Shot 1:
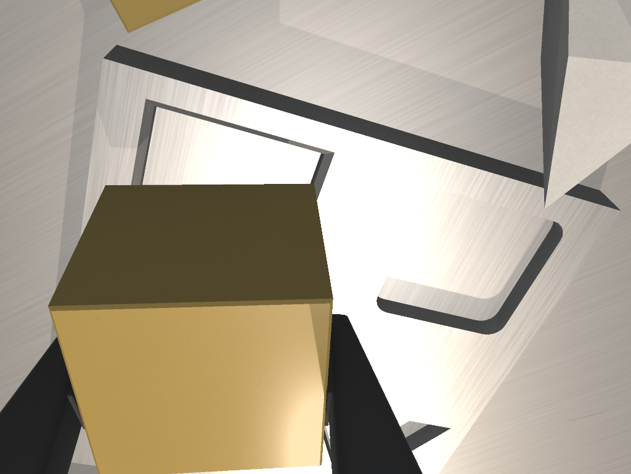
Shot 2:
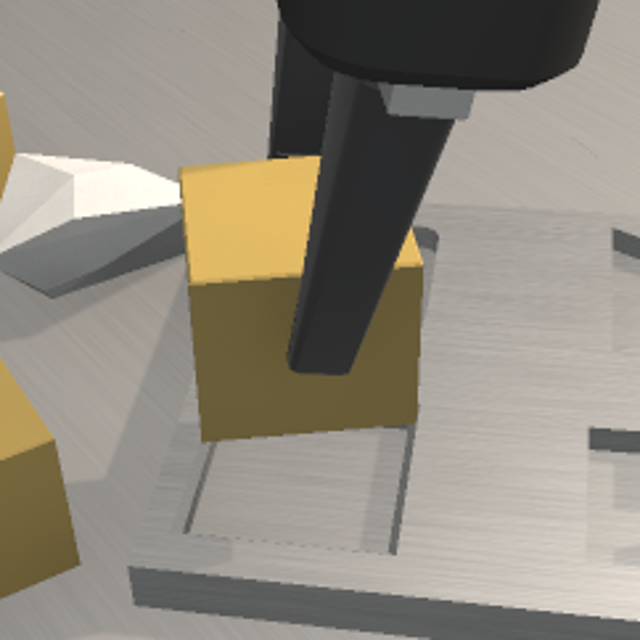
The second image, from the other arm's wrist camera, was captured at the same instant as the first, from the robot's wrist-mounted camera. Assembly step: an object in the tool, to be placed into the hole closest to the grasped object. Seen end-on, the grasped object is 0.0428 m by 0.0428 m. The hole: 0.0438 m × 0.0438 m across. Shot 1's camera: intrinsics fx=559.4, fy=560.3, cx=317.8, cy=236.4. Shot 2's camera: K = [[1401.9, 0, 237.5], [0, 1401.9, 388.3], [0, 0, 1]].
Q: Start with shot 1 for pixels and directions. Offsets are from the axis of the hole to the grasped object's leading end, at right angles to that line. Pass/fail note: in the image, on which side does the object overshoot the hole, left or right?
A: Right
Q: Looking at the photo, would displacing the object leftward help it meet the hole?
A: Yes
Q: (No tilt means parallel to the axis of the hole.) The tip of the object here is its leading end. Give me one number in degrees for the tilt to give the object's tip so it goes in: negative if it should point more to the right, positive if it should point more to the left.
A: -2°
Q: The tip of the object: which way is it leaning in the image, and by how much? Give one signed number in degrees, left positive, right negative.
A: 2°
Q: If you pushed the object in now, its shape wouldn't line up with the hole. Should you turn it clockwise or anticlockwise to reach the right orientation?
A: Turn it clockwise.
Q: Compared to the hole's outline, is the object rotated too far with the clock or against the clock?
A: against
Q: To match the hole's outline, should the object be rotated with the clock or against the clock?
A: with
